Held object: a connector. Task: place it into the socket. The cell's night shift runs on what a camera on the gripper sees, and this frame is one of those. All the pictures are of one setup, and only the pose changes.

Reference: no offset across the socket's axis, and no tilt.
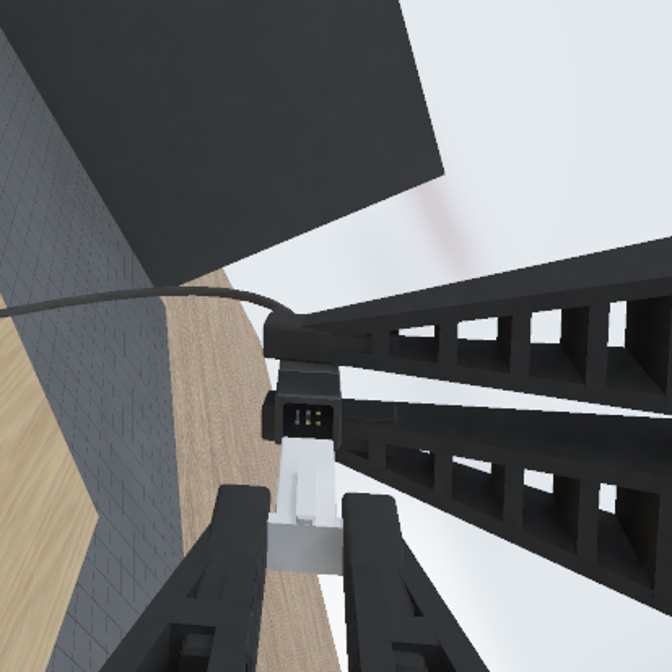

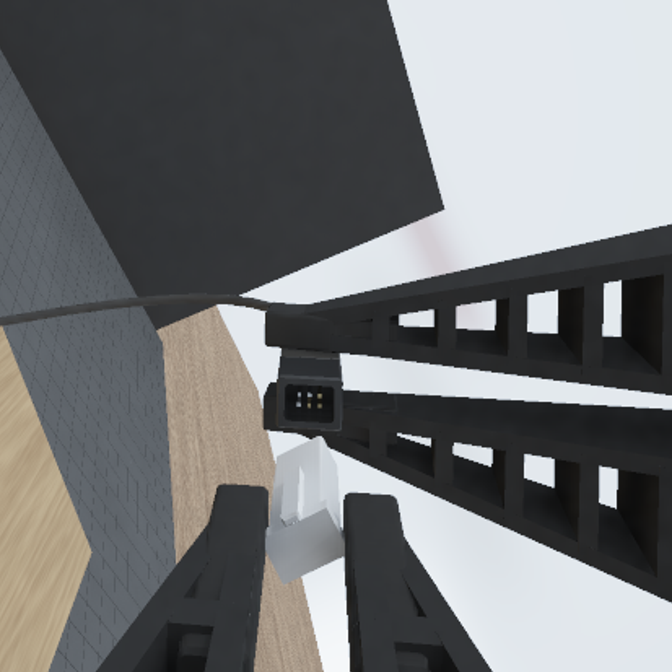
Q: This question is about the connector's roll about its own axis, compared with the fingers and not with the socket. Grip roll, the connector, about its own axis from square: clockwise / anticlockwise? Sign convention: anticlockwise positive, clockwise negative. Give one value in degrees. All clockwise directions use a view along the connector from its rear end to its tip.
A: +29.0

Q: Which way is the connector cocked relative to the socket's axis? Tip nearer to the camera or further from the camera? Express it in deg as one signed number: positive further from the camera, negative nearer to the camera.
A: 0.0

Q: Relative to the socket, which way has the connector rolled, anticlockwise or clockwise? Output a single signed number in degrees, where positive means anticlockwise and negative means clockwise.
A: +29.0

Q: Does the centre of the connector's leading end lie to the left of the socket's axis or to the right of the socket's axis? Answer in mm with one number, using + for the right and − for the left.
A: 0
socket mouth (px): [309, 403]

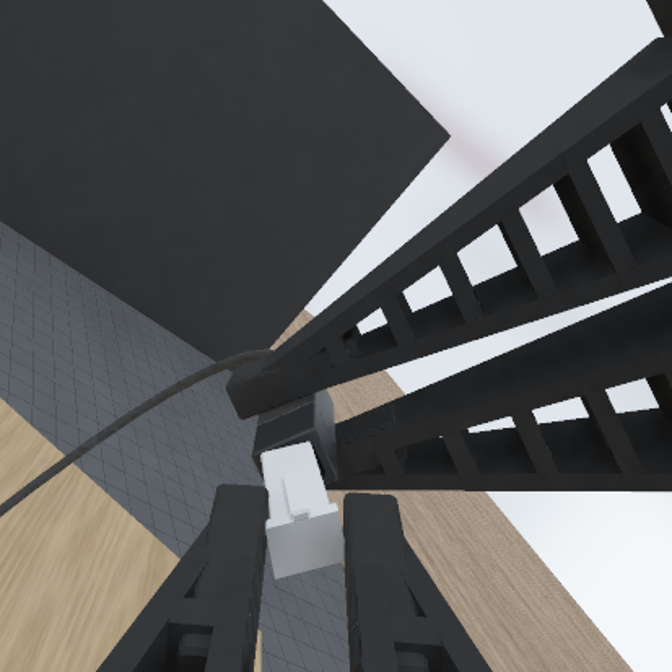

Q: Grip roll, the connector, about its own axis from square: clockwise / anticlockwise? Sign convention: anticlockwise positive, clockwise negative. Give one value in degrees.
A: +12.7

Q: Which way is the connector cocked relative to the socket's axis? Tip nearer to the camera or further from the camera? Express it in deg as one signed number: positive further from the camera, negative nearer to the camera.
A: +4.2

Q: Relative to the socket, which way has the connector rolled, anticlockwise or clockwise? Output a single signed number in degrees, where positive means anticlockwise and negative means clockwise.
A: -14.3

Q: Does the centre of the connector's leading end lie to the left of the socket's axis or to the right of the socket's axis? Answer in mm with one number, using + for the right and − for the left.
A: -1
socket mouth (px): [294, 467]

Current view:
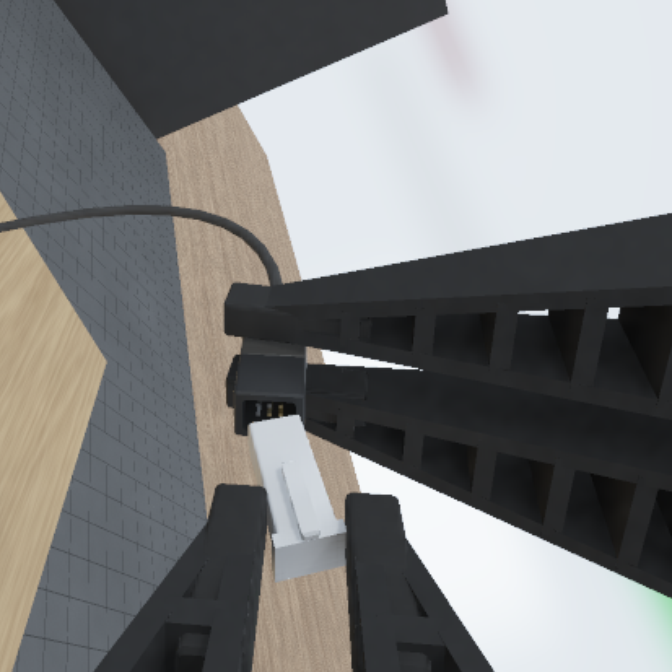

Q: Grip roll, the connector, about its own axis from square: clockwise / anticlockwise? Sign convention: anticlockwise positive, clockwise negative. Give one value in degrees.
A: -0.2

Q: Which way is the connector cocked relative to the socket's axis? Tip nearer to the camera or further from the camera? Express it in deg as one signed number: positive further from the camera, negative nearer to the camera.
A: -0.2

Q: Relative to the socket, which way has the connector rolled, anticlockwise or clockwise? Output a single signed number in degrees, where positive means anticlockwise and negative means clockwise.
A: 0.0

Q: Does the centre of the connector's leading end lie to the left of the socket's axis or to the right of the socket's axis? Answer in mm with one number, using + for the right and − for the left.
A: +1
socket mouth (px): [268, 416]

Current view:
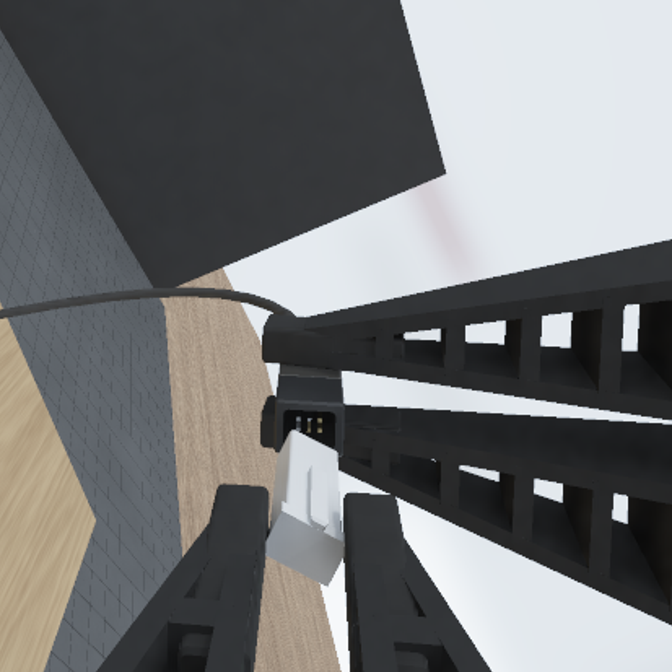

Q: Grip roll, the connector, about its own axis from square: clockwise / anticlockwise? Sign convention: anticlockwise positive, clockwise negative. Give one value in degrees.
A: -24.5

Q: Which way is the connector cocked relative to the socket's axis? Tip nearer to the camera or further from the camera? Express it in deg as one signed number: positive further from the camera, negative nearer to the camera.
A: 0.0

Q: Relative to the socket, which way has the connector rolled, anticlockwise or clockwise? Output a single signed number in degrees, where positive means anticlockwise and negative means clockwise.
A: -24.5

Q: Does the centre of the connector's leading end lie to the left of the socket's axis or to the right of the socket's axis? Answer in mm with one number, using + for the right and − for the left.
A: 0
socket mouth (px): [309, 429]
